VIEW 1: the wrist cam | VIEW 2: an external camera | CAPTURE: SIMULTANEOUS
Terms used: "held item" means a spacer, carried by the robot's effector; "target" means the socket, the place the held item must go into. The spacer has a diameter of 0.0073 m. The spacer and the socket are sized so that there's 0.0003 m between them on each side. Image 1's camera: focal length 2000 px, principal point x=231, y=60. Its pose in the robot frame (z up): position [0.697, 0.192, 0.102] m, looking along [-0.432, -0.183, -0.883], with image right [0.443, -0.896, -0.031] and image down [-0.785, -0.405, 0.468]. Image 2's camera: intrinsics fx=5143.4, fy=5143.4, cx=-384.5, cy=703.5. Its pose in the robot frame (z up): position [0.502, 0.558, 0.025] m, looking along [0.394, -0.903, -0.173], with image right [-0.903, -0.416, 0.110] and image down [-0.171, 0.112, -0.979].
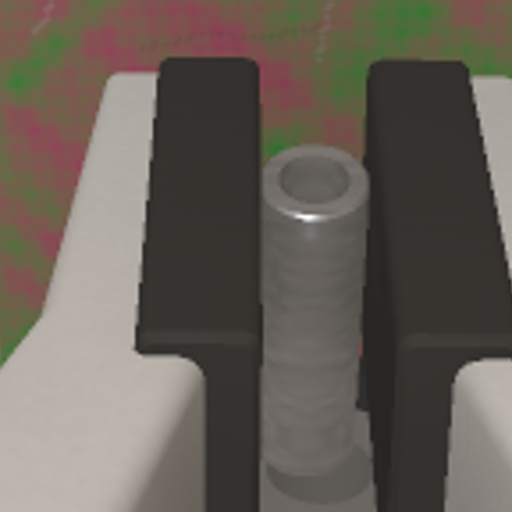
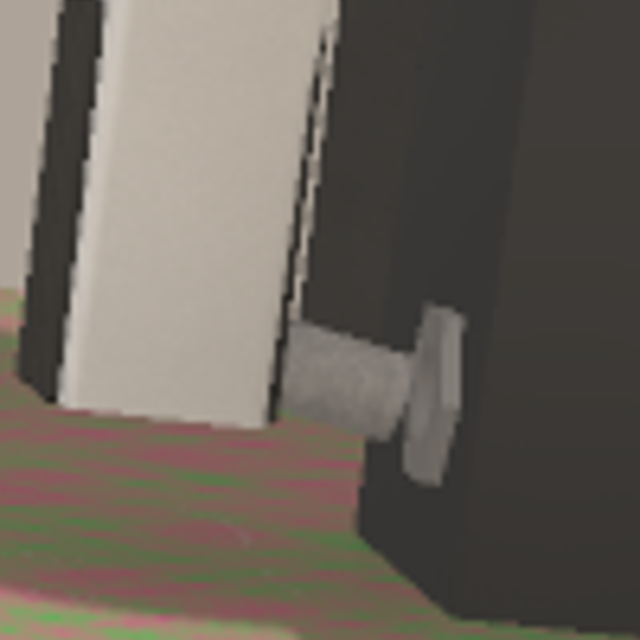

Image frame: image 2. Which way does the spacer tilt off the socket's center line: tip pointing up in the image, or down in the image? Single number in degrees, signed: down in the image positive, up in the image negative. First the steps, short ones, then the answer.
Tip at x=396, y=399
10 mm back along its center line: x=281, y=363
If it were straight, that would be at x=275, y=385
The difference has a component of 23.1 px up in the image
At about 12.29 px/mm, that's 23.1 / 12.29 = 1.9 mm
Its back end leans asin(1.9 / 10) = 11° that way, so its tip points down in the image
Answer: 11
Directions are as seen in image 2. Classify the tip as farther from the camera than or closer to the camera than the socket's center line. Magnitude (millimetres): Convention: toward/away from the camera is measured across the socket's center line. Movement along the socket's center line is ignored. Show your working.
Image 2: tip at x=396, y=399, socket at x=423, y=393
Image 1: tip at x=304, y=437, socket at x=320, y=468
Let g be the gap along the axis, d the offset away from image 2's camera, and s the offset downward in image 2
s ≈ 0.7 mm
In image 2 it looks 2.1 mm out along the axis: 0.98 g + 0.19 d = 2.1
In image 1 it looks -1.2 mm across the axis (right is positive): 0.99 d - 0.13 s = -1.2
Solving: g = 2.4 mm, d = -1.1 mm
Answer: 1.1 mm closer
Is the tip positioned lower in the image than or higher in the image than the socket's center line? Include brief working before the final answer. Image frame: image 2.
Tip at x=396, y=399, socket at x=423, y=393
Gap along the axis ≈ 2.3 mm
Pushed straight in, it lands at x=425, y=402
Its miss has a component of 8.5 px down in the image
Scale that way ≈ 12.25 px/mm
Offset = 8.5 / 12.25 = 0.7 mm
Answer: Lower
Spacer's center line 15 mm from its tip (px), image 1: x=310, y=292
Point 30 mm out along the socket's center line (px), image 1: x=333, y=112
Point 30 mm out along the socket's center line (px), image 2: x=61, y=353
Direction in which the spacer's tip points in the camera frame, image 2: [0.96, 0.29, 0.07]
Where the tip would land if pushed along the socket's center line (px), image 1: x=303, y=462
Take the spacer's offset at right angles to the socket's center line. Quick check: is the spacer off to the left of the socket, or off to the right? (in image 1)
It's off to the left.
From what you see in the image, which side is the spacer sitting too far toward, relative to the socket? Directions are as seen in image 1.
The left
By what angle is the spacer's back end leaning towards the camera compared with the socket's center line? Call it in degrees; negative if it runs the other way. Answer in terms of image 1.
11
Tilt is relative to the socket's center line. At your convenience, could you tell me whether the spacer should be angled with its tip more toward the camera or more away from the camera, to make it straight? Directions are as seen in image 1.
Toward
